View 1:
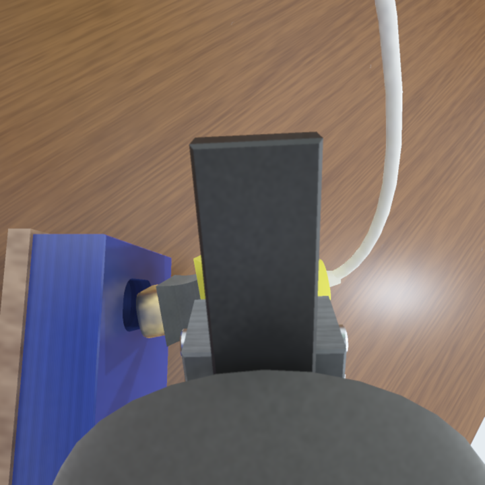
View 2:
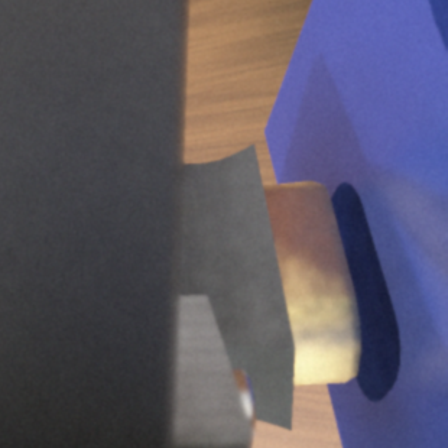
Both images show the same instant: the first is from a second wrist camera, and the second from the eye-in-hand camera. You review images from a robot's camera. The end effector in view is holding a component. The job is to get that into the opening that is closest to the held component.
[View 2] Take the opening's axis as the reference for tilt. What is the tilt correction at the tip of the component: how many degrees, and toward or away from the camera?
11° away from the camera
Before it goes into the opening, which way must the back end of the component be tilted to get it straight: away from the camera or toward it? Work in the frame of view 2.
The back end must be tilted 11° toward the camera.
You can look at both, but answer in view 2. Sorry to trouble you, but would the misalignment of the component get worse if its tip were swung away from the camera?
No
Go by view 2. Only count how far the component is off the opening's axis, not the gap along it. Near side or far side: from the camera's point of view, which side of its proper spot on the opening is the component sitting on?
Near side
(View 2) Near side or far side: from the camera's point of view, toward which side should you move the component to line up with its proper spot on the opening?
Far side
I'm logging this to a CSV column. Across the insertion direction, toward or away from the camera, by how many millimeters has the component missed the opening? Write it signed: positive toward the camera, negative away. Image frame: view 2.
1.7
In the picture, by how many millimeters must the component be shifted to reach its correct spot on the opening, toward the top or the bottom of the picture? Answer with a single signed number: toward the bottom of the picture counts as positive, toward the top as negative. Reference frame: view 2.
+1.7 mm
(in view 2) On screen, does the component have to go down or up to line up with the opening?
Down
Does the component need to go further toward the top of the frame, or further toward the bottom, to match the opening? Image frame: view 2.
Further toward the bottom
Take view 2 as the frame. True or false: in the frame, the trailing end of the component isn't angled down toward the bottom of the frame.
False
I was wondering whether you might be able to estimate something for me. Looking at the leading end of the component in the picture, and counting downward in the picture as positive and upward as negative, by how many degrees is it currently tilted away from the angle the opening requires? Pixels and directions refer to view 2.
-2°
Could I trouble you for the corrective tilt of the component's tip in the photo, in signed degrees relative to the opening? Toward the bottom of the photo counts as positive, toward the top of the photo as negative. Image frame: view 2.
+2°
